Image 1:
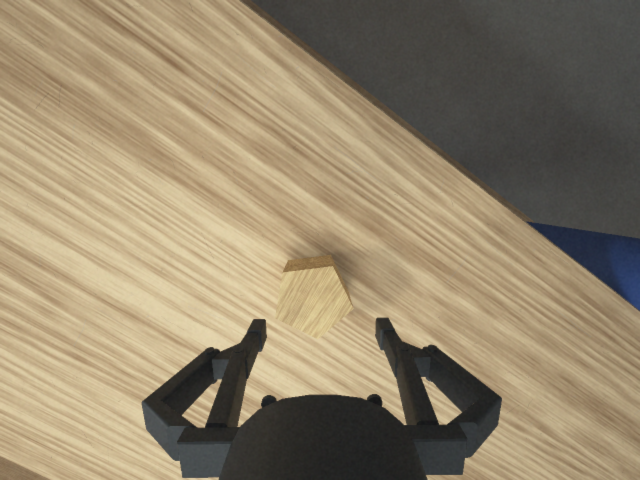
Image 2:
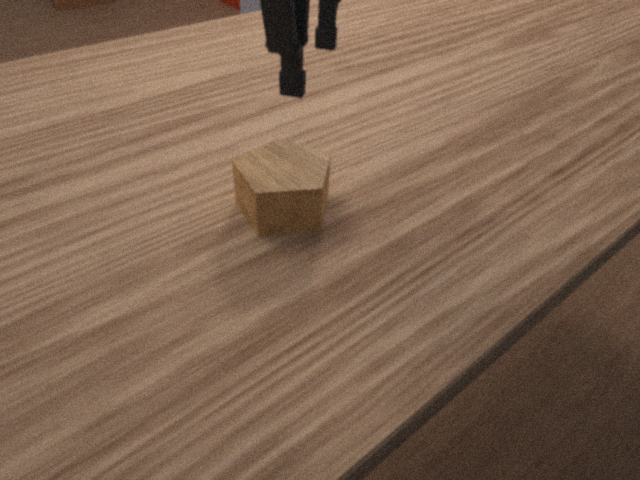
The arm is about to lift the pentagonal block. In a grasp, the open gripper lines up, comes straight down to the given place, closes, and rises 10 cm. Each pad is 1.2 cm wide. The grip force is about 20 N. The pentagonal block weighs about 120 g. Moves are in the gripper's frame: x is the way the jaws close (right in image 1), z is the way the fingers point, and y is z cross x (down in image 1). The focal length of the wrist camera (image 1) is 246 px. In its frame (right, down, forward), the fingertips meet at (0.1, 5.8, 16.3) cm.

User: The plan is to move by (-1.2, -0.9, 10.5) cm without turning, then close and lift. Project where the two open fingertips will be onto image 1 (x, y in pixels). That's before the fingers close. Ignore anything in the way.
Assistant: (275, 266) and (342, 265)

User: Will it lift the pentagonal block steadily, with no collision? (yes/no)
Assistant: yes
